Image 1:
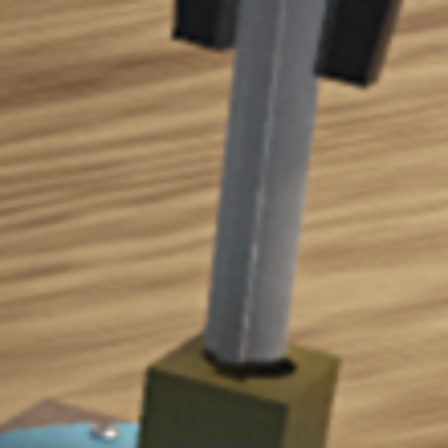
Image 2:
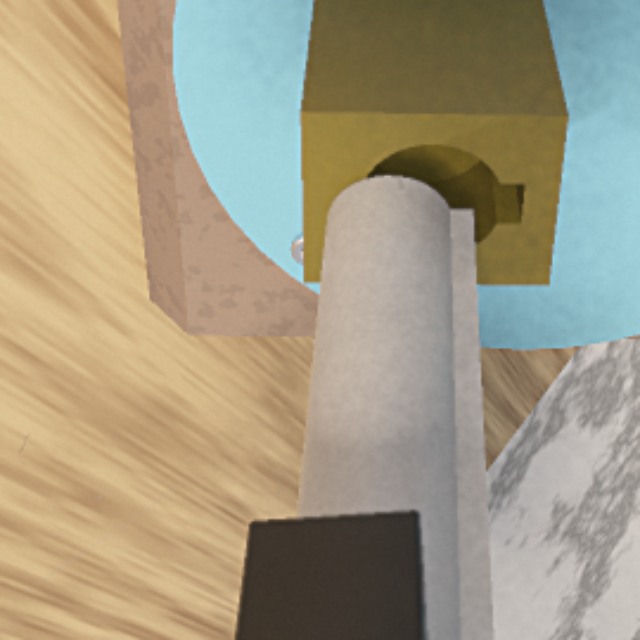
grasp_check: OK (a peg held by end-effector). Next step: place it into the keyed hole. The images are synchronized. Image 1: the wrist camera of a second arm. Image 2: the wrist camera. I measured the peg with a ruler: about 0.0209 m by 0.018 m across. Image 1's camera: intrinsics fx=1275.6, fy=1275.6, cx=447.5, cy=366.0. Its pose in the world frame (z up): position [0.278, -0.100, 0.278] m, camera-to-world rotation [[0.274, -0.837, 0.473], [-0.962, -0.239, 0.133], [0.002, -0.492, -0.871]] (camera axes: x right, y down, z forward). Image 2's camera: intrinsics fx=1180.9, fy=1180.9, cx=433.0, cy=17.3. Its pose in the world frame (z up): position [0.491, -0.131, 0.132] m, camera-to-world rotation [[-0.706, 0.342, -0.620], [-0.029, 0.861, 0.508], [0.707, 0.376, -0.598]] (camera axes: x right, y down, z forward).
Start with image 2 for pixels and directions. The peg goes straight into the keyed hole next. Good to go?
Not yet. Tilt the peg's rear end 3° to the near side, pivoting on its tip. Roll it 4° clockwise, as seen from its rear end. Shift the peg 6 mm right and 3 mm to the near side. Then guide it straight in.
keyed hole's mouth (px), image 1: [249, 361]
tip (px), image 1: [244, 347]
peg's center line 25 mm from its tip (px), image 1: [257, 235]
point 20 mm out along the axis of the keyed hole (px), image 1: [263, 271]
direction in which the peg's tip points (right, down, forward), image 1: [-0.16, 0.95, 0.28]
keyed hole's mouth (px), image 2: [431, 203]
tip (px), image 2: [390, 224]
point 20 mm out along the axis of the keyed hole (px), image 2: [435, 303]
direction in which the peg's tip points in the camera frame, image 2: [-0.01, -0.54, 0.84]
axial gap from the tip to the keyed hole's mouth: 1 mm
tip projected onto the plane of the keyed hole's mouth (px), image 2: [390, 221]
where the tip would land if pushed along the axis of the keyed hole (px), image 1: [244, 350]
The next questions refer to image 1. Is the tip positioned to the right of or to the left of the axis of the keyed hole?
left
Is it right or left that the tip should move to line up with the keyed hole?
right
